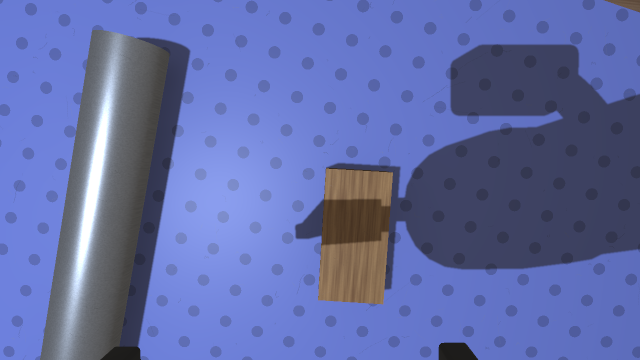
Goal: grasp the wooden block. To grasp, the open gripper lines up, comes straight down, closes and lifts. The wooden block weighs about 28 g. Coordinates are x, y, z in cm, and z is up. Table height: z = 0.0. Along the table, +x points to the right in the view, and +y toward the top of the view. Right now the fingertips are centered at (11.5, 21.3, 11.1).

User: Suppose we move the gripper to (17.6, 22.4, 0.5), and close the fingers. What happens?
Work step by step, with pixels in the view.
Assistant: Open fingertips: (346, 231) and (485, 229)
Their height above the table: 0.5 cm
Way in: a finger hits the wooden block at (346, 231).
Answer: A finger hits the wooden block on the way in.
